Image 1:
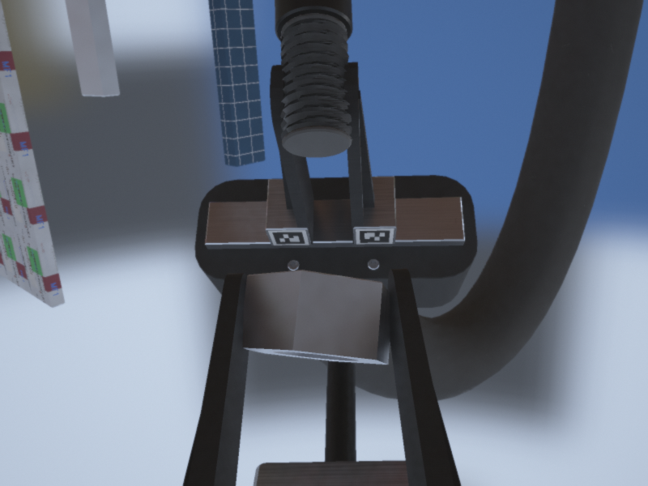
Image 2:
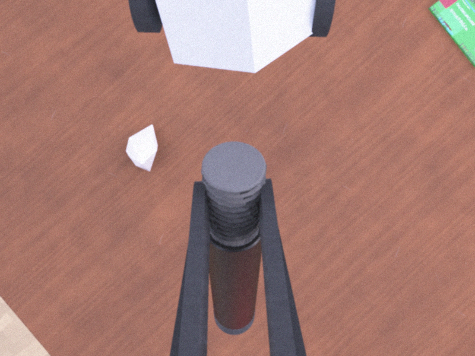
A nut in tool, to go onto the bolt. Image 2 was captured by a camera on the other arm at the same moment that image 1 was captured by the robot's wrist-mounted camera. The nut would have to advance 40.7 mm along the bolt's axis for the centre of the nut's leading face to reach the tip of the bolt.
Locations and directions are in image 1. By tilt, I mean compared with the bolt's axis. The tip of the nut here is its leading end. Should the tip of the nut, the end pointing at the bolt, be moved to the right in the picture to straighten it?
No
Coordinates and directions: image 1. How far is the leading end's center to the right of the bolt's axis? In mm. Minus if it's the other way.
0.5
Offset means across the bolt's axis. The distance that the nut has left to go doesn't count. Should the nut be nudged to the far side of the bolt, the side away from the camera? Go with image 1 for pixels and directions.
Yes
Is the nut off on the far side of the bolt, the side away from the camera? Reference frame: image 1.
No
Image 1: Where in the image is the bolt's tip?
[316, 145]
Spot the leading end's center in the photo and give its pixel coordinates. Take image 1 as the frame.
[322, 285]
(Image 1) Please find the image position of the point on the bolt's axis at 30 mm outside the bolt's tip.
[319, 251]
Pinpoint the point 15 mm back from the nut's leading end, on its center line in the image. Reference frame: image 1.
[316, 347]
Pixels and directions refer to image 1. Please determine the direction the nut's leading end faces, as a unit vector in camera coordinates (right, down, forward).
[0.10, -0.97, 0.24]
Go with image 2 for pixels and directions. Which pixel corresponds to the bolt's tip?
[233, 164]
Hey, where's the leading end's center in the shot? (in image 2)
[237, 24]
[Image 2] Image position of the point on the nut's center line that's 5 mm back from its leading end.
[234, 4]
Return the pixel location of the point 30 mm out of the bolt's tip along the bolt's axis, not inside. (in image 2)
[233, 87]
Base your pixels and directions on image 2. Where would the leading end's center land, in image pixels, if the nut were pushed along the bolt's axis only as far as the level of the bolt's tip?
[236, 140]
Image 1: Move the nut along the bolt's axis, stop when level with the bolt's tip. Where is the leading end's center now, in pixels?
[318, 130]
